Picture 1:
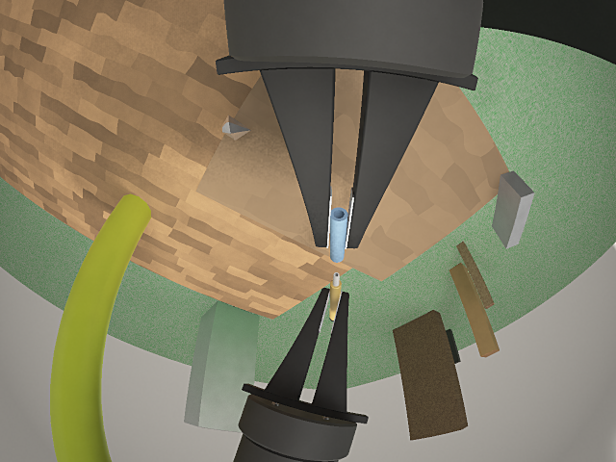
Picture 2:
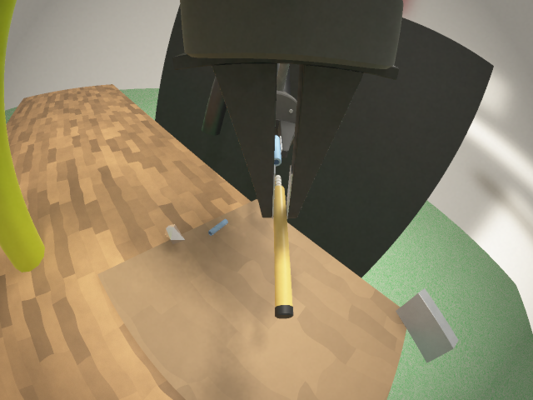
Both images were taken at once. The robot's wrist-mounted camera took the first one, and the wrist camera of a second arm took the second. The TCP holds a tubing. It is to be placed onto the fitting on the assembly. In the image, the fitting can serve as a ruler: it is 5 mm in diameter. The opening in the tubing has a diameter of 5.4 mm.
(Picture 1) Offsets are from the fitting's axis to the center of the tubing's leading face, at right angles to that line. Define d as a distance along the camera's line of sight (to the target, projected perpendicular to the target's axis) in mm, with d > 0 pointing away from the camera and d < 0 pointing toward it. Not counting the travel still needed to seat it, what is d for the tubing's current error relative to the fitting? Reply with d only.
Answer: 1.4
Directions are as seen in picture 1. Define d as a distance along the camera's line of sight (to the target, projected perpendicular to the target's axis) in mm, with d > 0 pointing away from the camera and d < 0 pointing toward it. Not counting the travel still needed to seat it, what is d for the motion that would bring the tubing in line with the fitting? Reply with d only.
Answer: -1.4
